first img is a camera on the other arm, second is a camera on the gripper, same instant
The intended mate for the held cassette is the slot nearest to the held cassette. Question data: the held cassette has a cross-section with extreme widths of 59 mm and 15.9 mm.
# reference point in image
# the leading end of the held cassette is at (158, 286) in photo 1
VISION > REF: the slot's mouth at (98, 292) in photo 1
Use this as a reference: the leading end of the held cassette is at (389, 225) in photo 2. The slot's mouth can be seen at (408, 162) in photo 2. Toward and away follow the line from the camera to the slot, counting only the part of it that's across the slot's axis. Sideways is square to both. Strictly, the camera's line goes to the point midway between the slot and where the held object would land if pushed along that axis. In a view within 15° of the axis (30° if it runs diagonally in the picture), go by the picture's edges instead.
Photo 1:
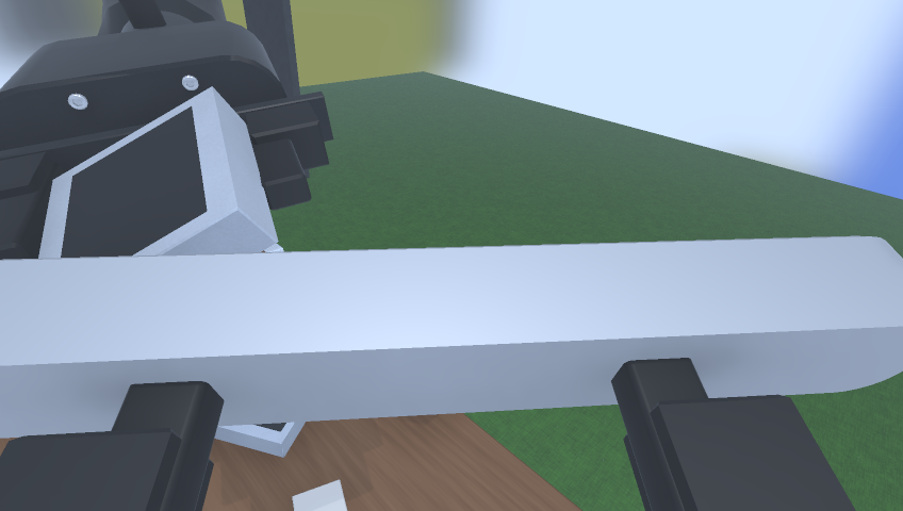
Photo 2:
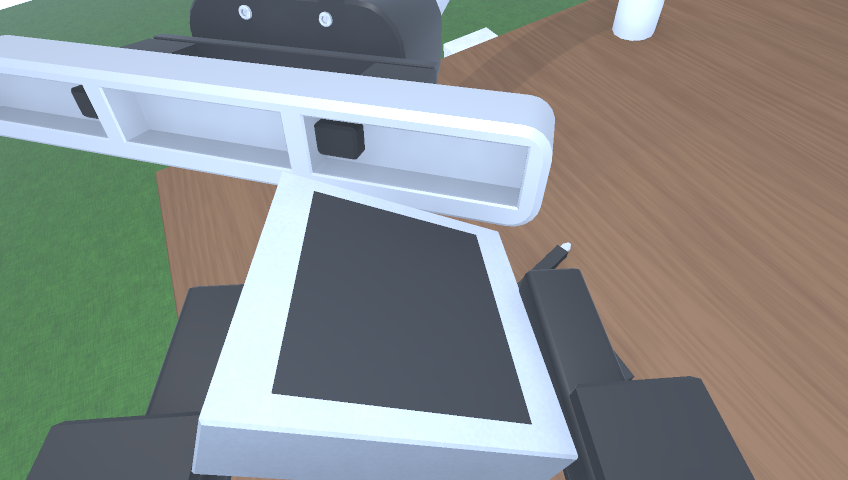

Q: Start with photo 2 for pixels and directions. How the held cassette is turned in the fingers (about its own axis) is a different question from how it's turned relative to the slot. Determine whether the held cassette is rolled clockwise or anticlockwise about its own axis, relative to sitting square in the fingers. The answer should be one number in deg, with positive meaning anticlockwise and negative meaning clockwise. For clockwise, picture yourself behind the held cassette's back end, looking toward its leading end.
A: -21

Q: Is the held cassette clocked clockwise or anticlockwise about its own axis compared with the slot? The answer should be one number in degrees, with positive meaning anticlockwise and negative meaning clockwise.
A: -21

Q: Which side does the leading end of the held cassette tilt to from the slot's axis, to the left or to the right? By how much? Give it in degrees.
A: Left, 19°

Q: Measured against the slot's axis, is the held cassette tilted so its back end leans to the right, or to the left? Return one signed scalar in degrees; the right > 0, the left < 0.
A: 19

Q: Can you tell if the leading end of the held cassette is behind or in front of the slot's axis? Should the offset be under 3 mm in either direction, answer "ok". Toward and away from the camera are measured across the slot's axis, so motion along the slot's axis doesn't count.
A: Behind

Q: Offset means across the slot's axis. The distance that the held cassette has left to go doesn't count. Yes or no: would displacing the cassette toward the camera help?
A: Yes
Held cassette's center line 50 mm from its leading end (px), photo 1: (154, 170)
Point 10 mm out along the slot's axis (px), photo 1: (118, 256)
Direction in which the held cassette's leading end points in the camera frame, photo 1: [0.42, 0.70, -0.58]
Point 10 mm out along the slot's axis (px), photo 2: (397, 180)
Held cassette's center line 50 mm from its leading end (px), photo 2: (396, 396)
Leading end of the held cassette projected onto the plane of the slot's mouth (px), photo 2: (402, 203)
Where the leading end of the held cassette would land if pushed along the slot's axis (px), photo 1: (141, 325)

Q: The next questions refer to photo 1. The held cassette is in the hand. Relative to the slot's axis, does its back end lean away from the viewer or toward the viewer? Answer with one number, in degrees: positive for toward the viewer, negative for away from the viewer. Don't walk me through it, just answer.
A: -14

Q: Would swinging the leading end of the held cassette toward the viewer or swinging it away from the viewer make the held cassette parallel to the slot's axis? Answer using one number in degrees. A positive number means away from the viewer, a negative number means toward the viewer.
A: 14
